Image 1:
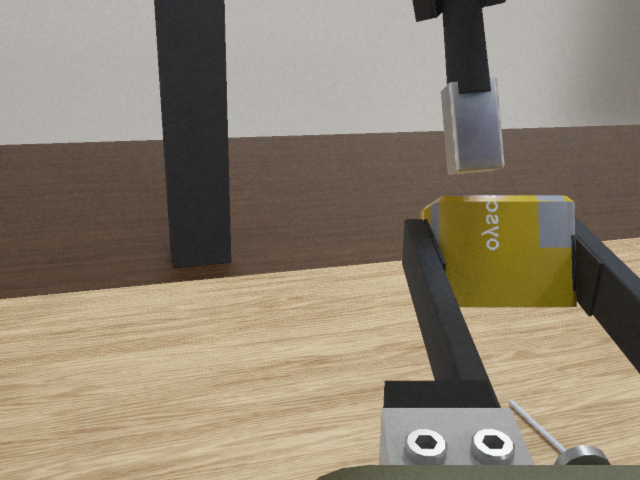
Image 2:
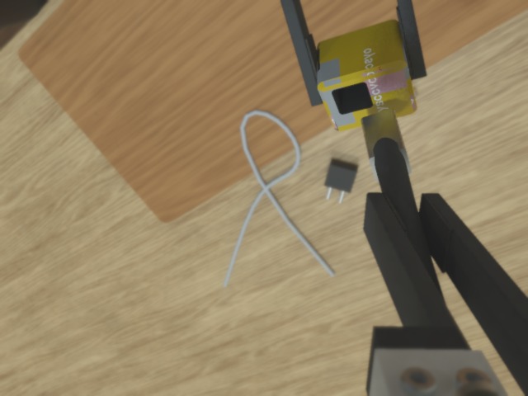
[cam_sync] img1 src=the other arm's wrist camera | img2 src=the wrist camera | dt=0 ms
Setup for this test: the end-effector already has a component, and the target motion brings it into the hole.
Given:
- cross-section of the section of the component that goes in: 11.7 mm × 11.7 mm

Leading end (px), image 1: (475, 171)
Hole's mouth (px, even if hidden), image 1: (515, 200)
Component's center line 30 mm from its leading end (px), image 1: (464, 50)
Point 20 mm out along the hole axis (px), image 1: (514, 116)
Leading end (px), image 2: (380, 125)
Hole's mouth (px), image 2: (352, 98)
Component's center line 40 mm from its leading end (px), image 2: (401, 209)
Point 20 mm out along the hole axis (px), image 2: (355, 140)
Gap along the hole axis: 8.2 mm
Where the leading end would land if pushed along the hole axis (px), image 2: (378, 108)
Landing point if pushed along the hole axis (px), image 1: (475, 204)

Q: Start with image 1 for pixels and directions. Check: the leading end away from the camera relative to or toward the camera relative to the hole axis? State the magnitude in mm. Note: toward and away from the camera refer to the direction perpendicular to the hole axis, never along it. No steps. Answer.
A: Away, 5.3 mm

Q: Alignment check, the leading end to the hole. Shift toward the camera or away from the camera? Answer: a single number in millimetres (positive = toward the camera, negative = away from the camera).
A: 5.3

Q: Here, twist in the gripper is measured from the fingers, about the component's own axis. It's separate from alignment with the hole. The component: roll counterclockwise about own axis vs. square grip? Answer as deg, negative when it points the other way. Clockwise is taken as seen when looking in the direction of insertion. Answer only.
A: 22.6

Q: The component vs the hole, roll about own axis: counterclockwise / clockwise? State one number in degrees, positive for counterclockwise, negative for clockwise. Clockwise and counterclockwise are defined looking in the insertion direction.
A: -0.6

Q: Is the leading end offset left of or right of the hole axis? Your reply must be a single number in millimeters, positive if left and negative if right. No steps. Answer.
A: 9.3

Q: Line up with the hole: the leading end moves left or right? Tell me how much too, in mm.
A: Right, 9.3 mm

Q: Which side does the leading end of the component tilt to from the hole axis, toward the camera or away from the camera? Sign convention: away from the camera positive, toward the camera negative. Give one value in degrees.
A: 6.8

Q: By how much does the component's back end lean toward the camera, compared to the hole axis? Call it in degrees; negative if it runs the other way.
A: 6.8

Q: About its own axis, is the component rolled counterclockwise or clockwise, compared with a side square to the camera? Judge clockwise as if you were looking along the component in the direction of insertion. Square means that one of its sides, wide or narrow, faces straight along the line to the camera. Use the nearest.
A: Counterclockwise
